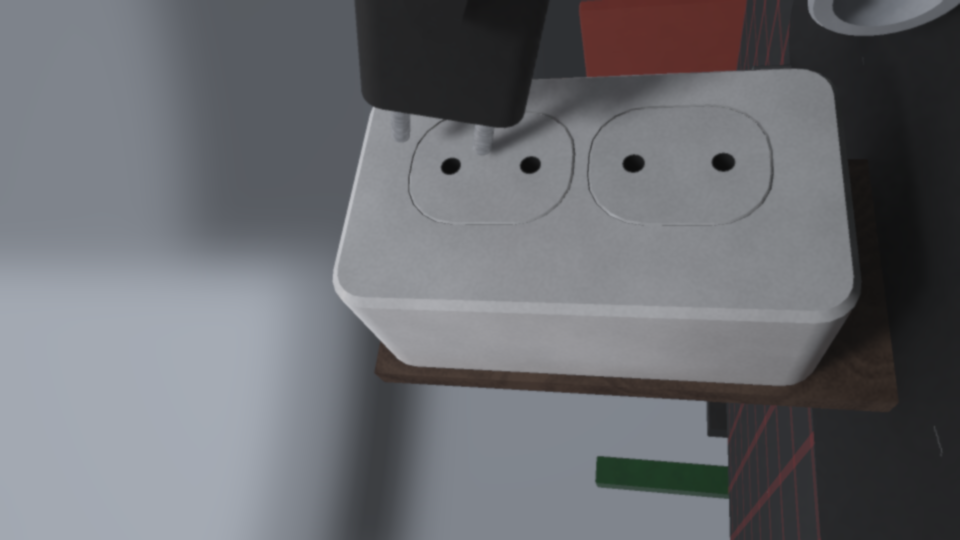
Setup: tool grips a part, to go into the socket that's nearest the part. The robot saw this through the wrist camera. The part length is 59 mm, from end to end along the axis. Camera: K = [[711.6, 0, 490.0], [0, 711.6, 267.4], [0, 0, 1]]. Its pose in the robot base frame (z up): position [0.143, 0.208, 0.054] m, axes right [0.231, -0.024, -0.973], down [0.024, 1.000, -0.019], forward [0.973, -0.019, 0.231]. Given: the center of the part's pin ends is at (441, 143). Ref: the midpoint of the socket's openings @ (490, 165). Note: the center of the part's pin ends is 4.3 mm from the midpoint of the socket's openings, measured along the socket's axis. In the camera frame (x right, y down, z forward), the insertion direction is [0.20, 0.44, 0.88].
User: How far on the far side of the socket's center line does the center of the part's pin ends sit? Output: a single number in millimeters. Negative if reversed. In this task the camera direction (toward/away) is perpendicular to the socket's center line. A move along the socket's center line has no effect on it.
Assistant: 8.0
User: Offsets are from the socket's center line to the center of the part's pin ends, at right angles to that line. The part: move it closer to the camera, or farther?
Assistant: Closer
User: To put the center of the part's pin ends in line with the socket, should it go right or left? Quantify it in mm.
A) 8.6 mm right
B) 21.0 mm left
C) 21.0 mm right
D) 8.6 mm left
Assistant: A
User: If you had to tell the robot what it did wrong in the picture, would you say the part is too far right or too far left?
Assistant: I'd say it's too far left.
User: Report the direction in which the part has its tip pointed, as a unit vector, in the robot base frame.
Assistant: [0.83, 0.47, 0.29]
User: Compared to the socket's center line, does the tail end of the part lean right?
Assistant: Yes
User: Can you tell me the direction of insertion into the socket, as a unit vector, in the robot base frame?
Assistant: [0.91, 0.42, 0.00]
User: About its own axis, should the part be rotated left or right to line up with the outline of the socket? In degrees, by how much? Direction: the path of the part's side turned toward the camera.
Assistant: Left, 1°
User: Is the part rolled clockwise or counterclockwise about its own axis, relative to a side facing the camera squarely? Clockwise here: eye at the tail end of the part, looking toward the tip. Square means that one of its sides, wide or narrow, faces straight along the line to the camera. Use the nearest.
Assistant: Clockwise
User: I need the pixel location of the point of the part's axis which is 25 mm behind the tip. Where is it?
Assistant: (446, 64)
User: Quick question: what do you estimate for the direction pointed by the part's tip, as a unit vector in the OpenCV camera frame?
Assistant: [-0.10, 0.48, 0.87]
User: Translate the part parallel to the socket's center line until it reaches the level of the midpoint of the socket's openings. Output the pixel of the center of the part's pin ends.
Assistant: (446, 153)
